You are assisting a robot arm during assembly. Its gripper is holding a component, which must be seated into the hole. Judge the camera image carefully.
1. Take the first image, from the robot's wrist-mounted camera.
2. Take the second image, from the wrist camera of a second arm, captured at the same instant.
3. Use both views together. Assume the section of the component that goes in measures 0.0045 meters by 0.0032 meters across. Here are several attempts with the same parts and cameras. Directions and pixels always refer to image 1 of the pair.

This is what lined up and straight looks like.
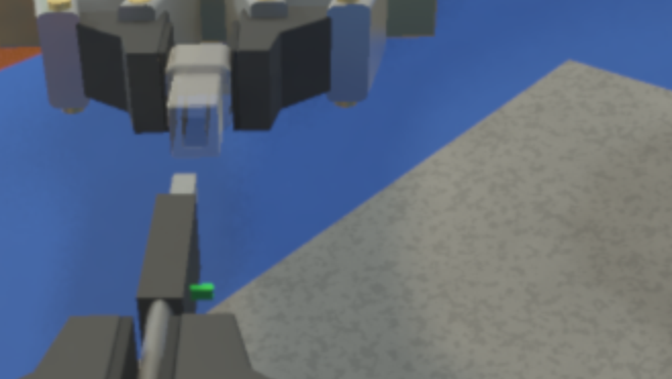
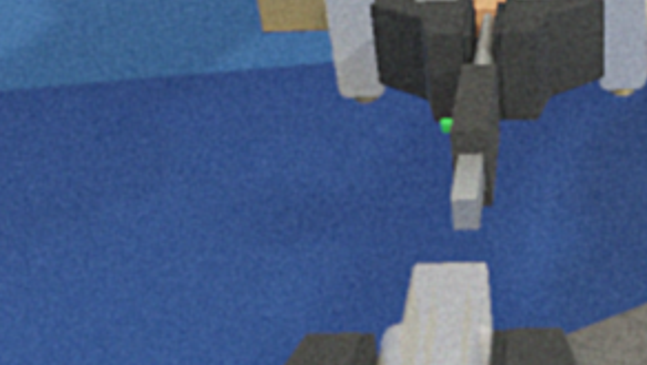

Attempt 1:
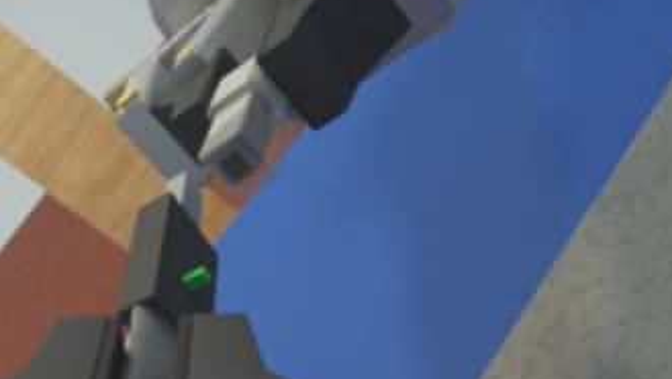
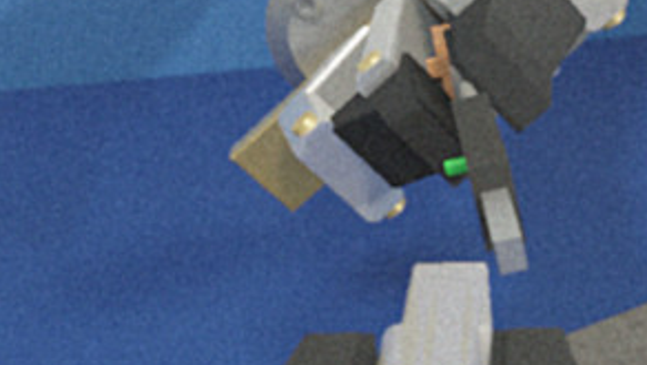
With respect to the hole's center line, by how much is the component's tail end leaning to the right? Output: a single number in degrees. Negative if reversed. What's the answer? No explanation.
7.0
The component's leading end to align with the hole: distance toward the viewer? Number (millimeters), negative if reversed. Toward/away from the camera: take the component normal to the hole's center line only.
4
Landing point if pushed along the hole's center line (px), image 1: [191, 175]
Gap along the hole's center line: 4 mm

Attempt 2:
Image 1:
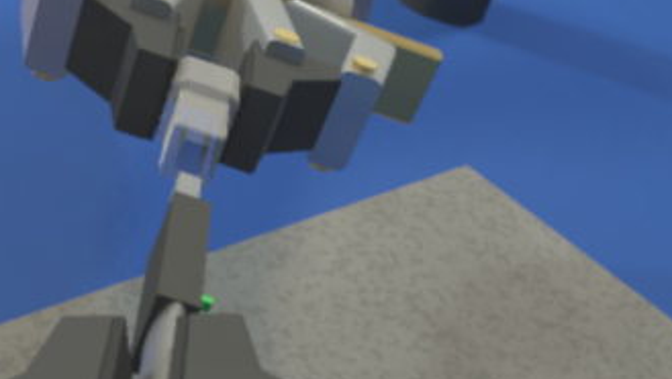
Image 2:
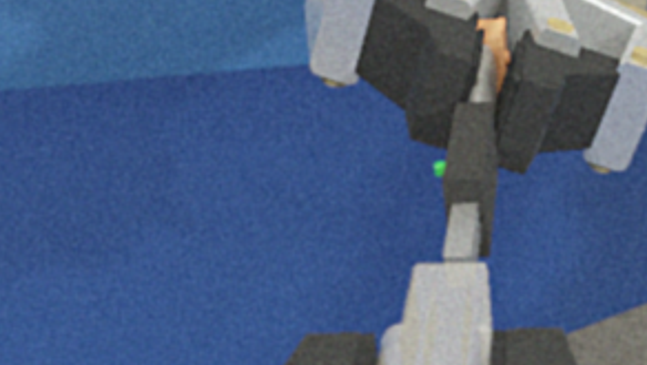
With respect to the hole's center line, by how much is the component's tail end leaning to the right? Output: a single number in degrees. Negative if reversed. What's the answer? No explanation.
0.0
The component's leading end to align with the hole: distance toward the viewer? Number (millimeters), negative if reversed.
1
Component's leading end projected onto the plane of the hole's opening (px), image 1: [189, 164]
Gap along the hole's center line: 7 mm
